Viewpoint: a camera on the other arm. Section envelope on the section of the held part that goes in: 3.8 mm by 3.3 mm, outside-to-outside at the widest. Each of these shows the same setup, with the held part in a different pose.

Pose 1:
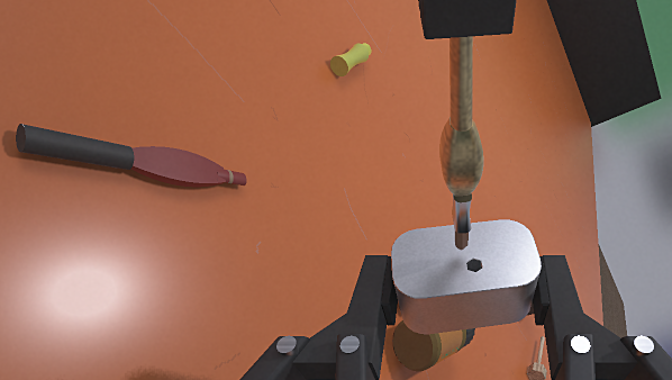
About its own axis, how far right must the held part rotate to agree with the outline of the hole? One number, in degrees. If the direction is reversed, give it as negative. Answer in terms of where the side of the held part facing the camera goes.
0
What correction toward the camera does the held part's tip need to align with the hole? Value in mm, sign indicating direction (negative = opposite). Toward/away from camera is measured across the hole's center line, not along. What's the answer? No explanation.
3.6
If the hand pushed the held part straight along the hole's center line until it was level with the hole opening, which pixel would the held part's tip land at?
[461, 254]
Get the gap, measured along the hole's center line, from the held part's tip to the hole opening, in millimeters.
2.6 mm

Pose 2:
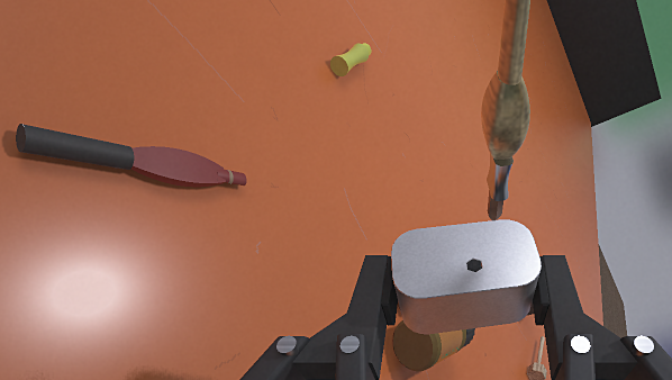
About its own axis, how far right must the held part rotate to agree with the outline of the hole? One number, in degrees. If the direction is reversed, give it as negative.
-1
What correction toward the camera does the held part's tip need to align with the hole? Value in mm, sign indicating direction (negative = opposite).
7.6
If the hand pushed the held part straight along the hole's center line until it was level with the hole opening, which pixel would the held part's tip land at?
[491, 243]
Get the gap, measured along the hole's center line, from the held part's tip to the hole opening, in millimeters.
10.0 mm

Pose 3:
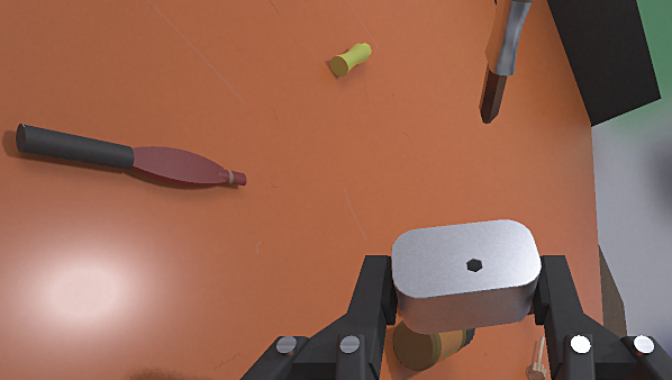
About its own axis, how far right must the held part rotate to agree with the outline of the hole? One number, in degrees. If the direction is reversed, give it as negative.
2
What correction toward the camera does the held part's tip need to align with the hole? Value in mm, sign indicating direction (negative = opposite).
2.7
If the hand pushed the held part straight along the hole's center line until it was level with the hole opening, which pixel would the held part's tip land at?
[478, 257]
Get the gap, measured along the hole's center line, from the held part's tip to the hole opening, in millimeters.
41.6 mm

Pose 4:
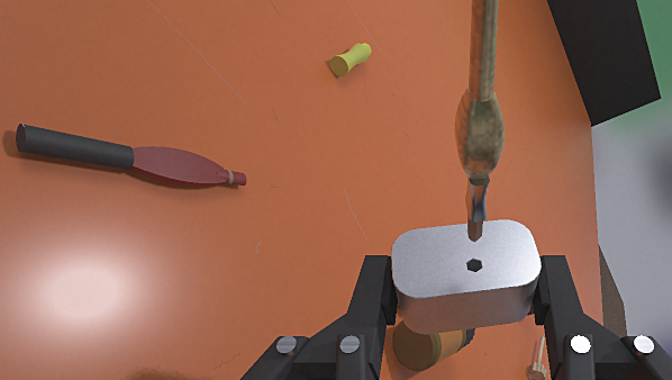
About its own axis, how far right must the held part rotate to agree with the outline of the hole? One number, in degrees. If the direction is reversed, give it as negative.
0
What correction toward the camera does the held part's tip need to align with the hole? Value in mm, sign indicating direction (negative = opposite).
0.0
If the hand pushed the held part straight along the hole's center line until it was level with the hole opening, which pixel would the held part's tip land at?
[473, 265]
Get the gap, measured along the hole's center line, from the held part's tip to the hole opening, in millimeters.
10.5 mm

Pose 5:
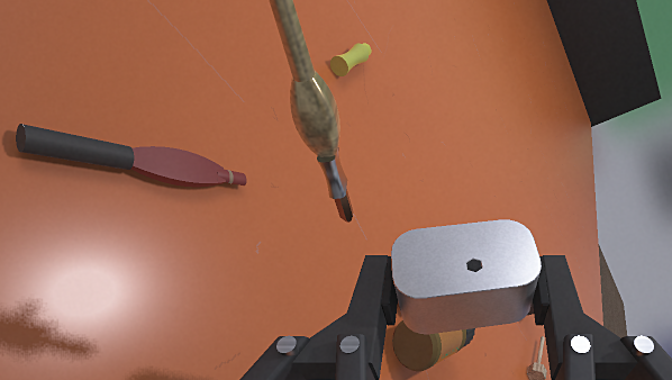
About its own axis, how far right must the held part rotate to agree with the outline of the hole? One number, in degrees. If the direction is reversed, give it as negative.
2
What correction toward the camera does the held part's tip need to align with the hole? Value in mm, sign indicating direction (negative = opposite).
16.6
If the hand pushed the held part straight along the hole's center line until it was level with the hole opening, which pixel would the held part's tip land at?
[353, 235]
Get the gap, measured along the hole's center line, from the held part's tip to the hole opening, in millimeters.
6.0 mm

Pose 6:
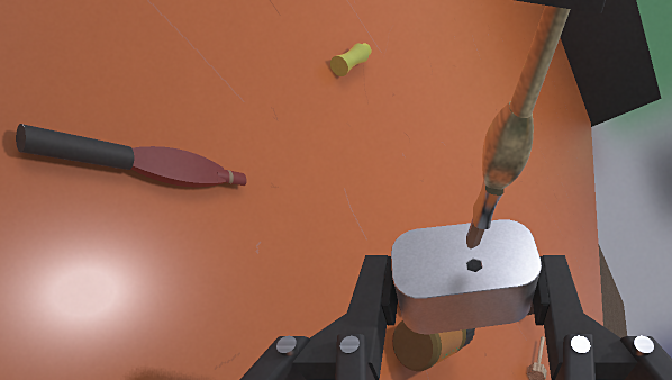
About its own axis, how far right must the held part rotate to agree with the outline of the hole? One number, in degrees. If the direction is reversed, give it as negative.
10
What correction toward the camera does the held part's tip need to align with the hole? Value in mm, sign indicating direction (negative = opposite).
0.8
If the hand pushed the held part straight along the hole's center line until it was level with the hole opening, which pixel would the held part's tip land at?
[470, 262]
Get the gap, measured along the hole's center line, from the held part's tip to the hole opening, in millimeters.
6.7 mm

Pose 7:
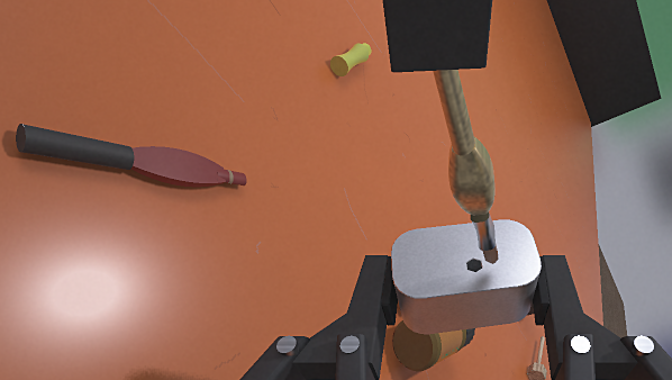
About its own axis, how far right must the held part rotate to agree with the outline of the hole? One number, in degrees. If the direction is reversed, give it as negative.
8
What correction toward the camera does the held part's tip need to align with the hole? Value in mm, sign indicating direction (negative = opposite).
-0.8
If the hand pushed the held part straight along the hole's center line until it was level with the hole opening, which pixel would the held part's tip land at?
[492, 268]
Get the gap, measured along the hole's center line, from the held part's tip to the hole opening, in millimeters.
3.1 mm

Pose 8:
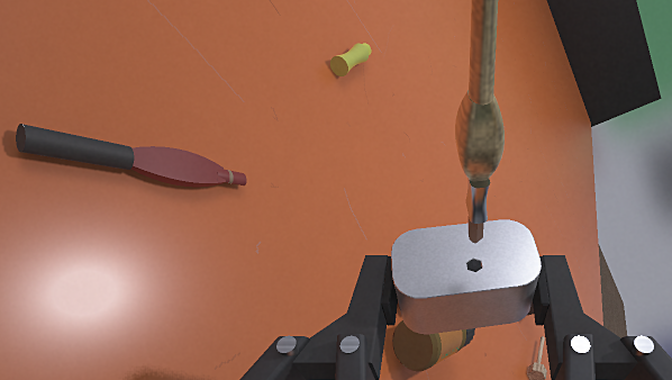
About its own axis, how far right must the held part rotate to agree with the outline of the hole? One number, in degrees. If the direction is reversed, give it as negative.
0
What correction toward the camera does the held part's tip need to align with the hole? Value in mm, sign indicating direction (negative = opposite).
0.0
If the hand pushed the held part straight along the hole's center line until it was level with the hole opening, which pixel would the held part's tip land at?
[474, 265]
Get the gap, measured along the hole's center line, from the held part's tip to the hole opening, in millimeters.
9.9 mm
